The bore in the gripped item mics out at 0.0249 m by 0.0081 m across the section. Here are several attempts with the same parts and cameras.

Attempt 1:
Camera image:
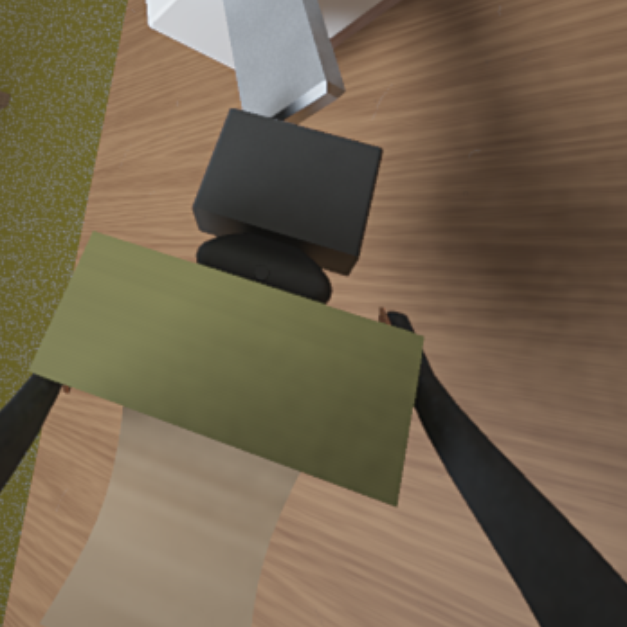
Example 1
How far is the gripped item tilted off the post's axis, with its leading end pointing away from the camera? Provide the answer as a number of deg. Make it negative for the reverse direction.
0
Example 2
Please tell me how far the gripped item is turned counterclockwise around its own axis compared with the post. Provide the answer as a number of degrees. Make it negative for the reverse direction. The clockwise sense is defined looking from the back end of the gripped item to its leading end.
-45
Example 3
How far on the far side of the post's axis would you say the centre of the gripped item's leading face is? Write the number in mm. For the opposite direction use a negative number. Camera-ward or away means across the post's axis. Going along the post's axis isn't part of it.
-2
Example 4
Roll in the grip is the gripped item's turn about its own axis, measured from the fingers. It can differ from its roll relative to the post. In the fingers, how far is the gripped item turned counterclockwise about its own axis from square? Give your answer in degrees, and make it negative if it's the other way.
1
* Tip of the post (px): x=296, y=119
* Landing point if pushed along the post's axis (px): x=295, y=113

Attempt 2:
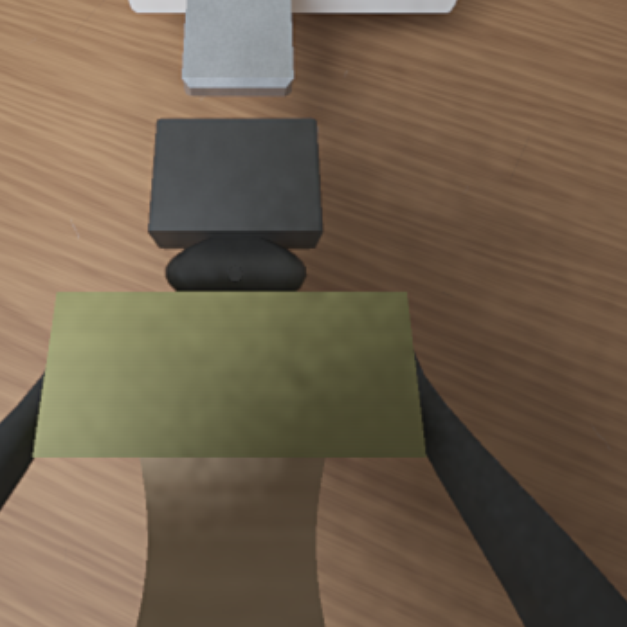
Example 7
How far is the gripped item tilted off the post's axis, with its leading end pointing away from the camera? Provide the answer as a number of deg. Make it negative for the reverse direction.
0
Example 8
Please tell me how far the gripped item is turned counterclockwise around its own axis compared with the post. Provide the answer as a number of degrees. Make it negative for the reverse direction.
0
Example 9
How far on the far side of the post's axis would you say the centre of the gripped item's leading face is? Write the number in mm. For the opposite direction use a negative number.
0
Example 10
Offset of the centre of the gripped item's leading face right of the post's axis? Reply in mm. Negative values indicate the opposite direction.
0
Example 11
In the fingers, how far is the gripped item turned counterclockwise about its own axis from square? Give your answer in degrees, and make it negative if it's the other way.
0
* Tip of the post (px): x=237, y=92
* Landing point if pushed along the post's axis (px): x=237, y=92

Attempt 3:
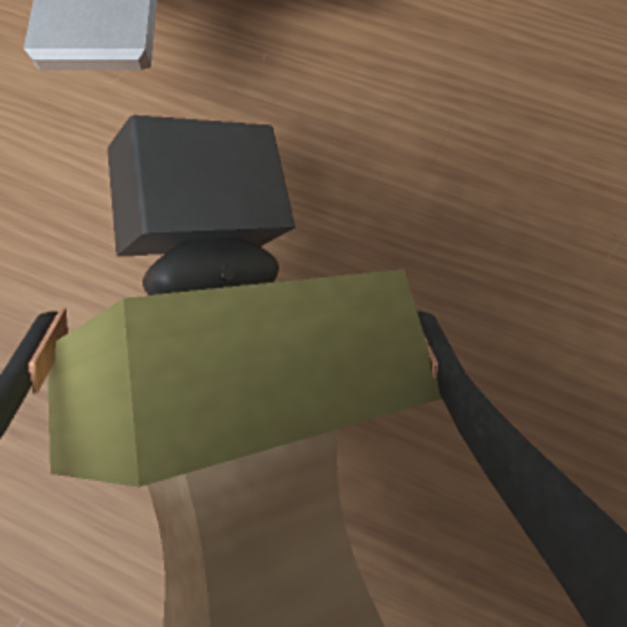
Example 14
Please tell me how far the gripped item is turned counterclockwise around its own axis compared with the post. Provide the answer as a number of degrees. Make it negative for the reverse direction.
-30
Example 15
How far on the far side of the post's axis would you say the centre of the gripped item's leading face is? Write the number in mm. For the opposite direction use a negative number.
6
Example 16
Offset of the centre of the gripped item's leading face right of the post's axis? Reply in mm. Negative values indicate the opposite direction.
23
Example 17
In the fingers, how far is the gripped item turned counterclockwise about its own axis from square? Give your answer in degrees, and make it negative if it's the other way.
-30
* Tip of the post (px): x=88, y=65
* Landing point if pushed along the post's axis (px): x=194, y=89

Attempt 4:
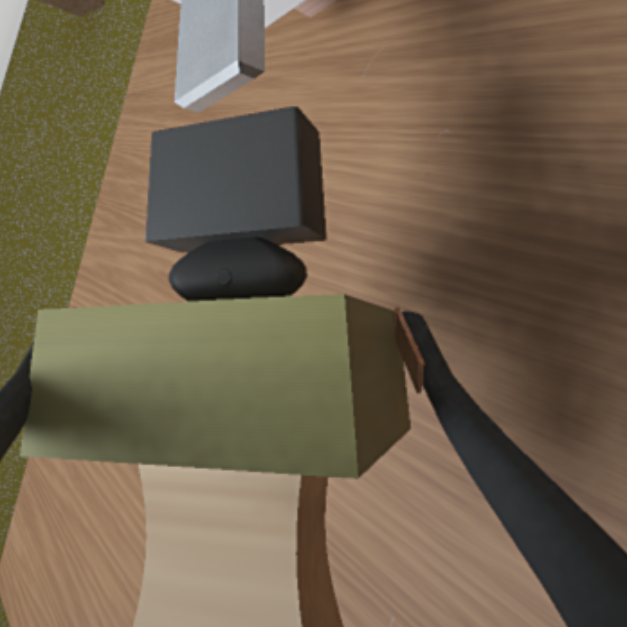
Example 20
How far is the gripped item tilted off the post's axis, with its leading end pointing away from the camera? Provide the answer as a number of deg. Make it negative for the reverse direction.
-3
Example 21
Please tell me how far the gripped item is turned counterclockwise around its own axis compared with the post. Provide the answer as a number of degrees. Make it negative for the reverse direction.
-28
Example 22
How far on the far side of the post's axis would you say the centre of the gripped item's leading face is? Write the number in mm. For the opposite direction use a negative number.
-3
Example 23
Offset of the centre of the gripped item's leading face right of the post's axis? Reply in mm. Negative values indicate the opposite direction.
4
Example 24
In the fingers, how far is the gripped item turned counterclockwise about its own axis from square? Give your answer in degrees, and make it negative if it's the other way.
23
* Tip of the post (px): x=217, y=94
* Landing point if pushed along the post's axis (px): x=236, y=88

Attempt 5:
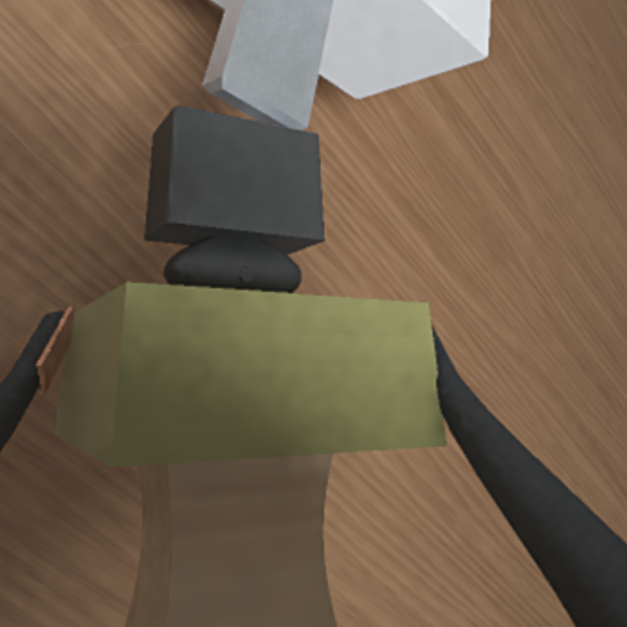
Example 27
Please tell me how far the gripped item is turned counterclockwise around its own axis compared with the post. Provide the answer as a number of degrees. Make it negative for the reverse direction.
13
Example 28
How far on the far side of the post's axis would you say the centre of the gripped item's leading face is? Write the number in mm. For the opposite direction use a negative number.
2
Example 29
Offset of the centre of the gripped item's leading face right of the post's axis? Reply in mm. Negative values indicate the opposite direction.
-3
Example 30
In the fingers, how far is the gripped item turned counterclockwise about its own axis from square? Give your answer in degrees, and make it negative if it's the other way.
-25
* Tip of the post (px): x=254, y=113
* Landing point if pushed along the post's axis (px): x=241, y=113

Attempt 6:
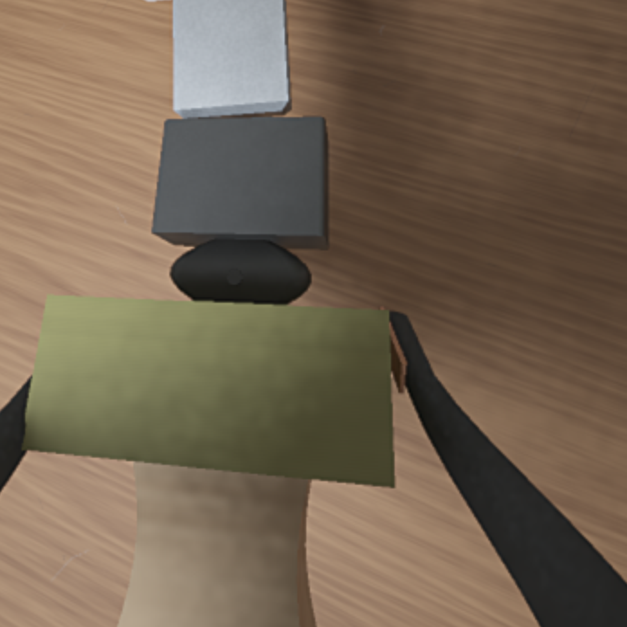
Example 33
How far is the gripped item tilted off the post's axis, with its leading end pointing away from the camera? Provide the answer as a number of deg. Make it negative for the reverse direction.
8
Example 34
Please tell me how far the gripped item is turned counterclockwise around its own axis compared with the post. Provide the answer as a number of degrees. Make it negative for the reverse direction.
0
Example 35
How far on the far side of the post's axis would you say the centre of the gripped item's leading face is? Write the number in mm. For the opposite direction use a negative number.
0
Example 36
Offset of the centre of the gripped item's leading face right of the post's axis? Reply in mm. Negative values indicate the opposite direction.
3
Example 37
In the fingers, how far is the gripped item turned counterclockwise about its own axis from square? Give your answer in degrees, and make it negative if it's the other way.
10
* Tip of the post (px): x=233, y=117
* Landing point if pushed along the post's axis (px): x=248, y=116

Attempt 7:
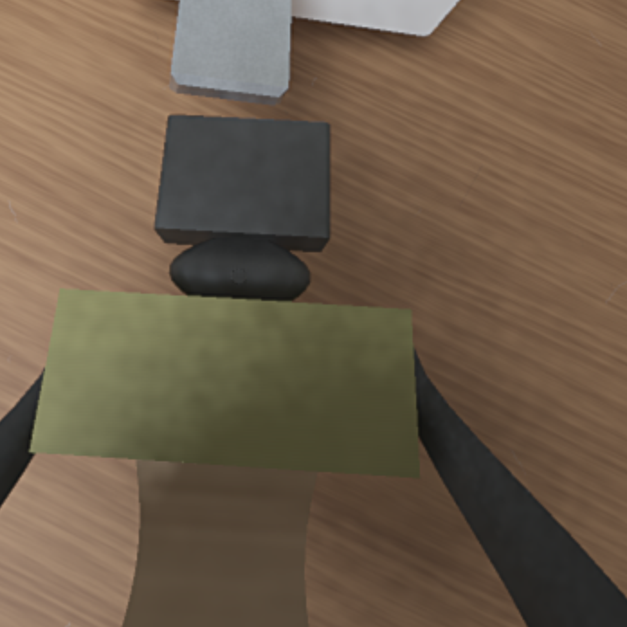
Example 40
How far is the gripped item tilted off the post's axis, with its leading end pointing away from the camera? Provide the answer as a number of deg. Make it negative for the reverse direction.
-1
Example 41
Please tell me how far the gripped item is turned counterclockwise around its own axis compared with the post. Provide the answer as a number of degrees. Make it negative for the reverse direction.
10
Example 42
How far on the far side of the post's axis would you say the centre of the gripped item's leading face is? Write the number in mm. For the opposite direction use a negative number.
5
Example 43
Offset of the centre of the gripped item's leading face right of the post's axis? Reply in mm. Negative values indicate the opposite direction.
5
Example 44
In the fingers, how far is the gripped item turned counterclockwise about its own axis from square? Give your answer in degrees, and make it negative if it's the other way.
0
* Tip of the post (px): x=227, y=95
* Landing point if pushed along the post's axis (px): x=250, y=106

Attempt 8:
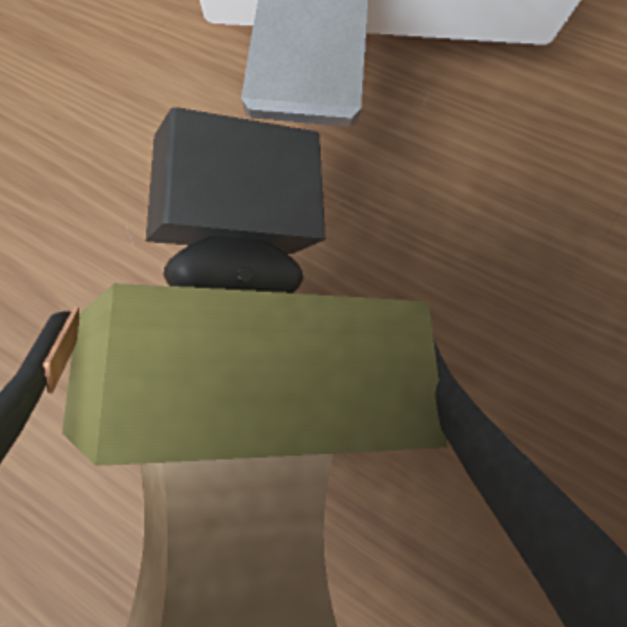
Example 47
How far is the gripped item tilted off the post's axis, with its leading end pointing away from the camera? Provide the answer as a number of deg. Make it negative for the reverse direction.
0
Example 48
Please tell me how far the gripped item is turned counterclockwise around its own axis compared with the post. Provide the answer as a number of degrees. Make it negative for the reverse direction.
-27
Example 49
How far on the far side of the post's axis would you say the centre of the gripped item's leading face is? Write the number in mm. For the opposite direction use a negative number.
5
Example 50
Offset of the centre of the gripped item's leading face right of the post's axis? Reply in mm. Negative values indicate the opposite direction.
-13
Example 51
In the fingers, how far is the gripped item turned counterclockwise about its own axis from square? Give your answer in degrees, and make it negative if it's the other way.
-22
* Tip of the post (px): x=299, y=118
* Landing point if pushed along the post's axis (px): x=238, y=120
